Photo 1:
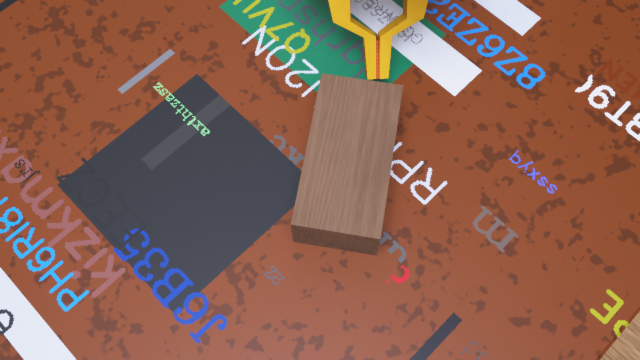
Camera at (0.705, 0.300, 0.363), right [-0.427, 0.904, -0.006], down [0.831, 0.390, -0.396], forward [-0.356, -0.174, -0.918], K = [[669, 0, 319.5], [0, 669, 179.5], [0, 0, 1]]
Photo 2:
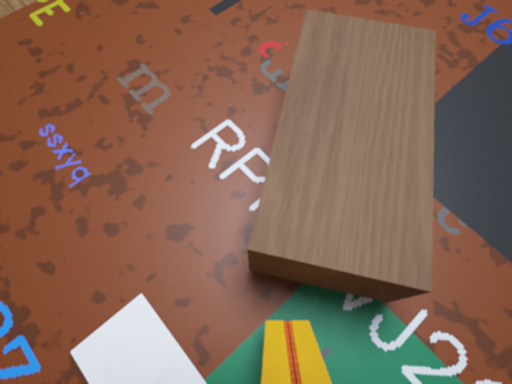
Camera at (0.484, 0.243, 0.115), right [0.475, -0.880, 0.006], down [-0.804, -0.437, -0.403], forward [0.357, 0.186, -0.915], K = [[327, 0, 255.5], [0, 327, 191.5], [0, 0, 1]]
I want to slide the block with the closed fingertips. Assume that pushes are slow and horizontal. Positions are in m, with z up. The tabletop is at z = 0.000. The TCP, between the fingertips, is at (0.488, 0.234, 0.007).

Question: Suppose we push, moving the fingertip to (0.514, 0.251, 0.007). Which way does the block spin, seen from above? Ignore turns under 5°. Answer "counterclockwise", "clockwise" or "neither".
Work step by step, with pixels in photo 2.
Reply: The push goes from (286, 337) to (277, 238).
In photo 2, it goes mostly up.
The center of mass is at (344, 146). Projected to the push's height, it's at (339, 158).
The push's line passes left of the center of mass.
Pushing up, left of the center of mass, turns it clockwise.
Answer: clockwise

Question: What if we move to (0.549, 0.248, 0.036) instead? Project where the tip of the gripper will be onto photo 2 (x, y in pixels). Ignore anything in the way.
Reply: (345, 114)

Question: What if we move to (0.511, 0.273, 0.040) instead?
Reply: (200, 173)
